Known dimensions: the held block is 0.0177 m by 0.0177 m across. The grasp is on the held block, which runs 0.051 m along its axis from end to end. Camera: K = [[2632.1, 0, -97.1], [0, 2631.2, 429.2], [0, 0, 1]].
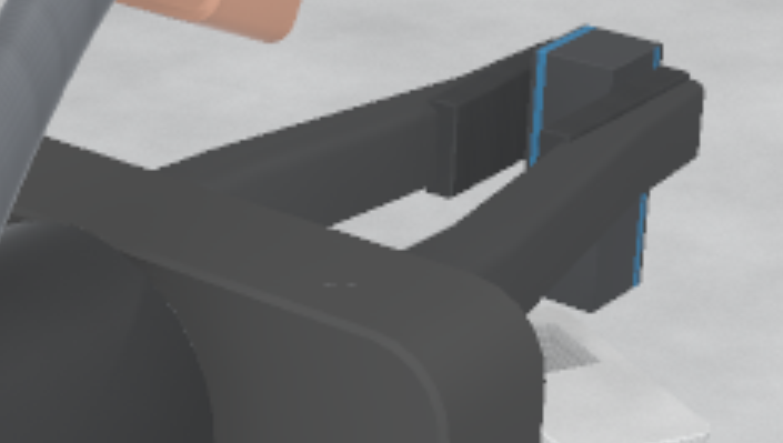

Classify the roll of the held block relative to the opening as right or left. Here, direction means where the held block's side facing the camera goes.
right
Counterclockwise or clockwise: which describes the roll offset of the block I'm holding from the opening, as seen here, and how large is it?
Counterclockwise, 28°.
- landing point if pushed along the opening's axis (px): (575, 320)
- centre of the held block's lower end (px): (578, 287)
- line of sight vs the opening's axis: 63°
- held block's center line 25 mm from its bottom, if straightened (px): (587, 173)
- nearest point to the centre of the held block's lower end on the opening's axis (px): (537, 316)
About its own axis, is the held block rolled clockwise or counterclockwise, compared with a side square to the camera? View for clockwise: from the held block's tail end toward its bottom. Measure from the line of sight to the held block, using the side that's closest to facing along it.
clockwise
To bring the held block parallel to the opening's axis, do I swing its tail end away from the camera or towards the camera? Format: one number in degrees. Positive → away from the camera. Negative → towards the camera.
0
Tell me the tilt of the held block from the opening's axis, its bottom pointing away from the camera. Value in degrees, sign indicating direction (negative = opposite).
0
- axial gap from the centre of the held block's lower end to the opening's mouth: 0.007 m
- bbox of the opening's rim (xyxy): [469, 322, 602, 378]
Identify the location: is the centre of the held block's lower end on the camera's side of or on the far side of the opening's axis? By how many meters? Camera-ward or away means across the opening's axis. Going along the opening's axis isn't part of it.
0.015 m to the far side
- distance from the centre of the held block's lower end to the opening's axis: 0.016 m
